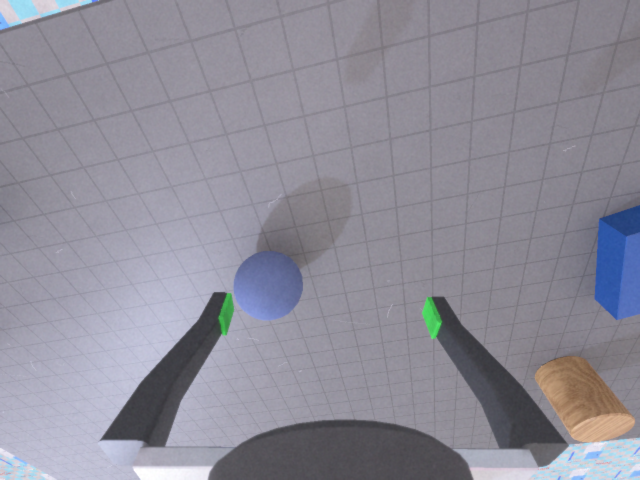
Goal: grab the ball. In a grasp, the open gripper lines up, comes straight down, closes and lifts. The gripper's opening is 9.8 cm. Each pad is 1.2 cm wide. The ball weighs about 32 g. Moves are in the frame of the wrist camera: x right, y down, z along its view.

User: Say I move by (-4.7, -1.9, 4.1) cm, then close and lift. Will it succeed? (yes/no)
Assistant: no

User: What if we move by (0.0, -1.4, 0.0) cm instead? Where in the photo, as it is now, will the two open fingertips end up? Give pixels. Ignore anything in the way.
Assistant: (233, 272) and (424, 276)

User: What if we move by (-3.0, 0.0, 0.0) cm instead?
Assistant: (174, 301) and (366, 304)

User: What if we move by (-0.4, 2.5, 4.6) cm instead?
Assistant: (246, 324) and (394, 327)

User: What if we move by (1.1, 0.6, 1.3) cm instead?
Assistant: (260, 307) and (436, 310)

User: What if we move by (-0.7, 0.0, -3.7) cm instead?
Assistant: (188, 320) and (439, 324)

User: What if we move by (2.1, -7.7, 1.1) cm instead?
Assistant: (277, 155) and (455, 161)

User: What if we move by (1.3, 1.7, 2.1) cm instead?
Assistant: (266, 322) and (433, 325)

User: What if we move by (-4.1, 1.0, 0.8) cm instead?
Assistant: (161, 315) and (344, 319)
